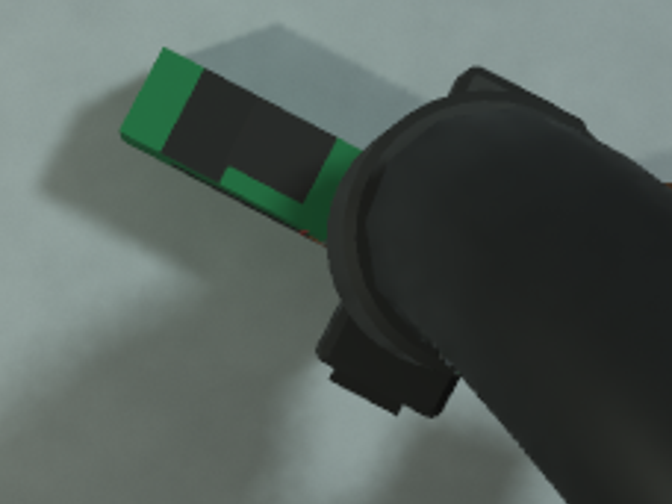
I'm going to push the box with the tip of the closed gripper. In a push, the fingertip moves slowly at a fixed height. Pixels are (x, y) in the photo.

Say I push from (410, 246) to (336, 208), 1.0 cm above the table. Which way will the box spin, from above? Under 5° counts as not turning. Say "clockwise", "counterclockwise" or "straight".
straight
